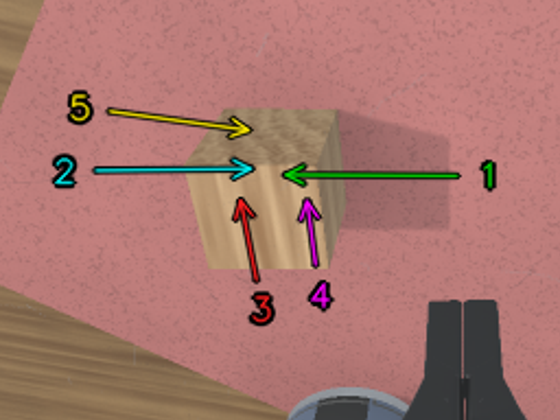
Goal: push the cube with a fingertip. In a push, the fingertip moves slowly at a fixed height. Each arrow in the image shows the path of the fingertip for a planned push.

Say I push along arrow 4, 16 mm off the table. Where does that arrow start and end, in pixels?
From (315, 265) to (307, 201)

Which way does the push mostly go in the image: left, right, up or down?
up

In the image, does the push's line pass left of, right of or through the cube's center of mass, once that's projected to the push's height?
Right of it

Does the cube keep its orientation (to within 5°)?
No
